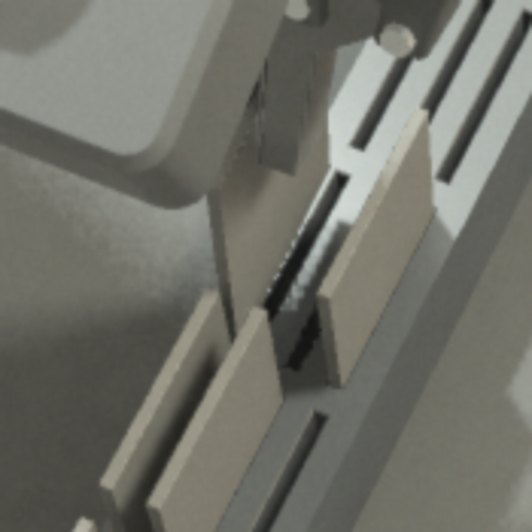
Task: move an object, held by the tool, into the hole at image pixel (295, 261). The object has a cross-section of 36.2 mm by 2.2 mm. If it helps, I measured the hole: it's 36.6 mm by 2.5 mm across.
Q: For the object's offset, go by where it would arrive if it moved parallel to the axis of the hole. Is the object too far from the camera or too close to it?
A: Too close to the camera, by 4.1 mm.

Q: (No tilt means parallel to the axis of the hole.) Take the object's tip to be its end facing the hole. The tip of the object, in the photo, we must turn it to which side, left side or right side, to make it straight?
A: right

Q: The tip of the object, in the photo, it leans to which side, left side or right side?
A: left

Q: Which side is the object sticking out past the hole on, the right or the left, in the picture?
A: left

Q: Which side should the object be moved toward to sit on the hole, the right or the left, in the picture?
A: right

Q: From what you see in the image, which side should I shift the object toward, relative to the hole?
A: The right
